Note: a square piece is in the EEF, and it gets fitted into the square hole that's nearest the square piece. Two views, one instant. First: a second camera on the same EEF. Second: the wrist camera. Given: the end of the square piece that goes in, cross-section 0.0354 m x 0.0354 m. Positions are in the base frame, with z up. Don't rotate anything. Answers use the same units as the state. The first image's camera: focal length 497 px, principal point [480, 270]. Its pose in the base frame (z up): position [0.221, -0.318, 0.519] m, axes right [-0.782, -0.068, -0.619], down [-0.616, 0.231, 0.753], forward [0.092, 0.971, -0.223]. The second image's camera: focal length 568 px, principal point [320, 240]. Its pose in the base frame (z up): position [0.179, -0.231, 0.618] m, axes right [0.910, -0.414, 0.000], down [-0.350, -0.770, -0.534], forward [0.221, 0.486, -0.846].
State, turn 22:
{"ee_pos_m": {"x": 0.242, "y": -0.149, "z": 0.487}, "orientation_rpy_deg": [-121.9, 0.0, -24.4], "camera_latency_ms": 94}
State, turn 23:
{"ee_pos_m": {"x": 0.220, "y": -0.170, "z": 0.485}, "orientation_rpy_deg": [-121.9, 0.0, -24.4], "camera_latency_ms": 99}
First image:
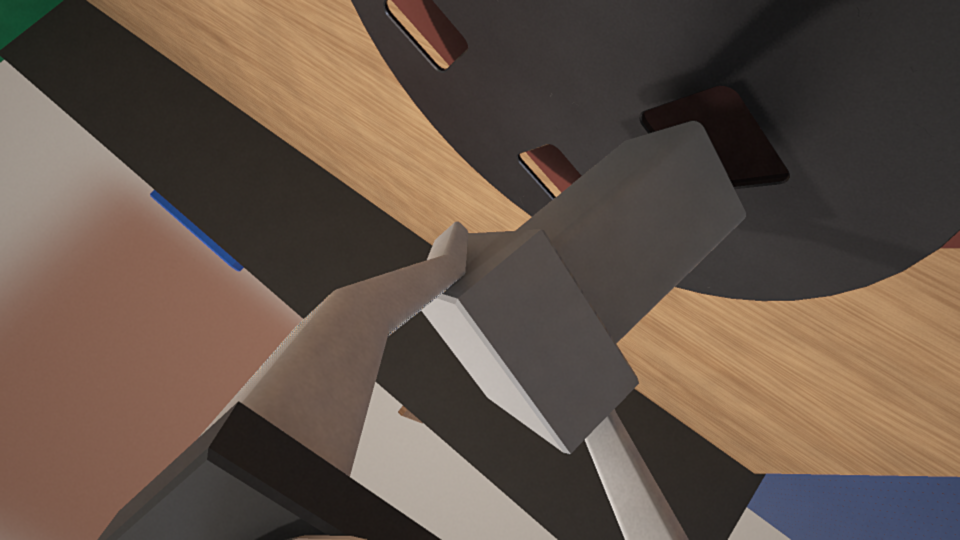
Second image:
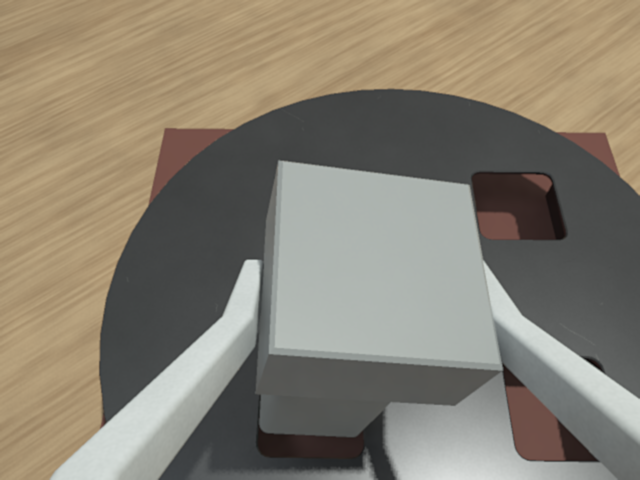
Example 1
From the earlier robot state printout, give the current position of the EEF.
{"x": 0.220, "y": -0.170, "z": 0.485}
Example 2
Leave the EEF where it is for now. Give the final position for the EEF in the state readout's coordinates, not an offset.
{"x": 0.220, "y": -0.170, "z": 0.485}
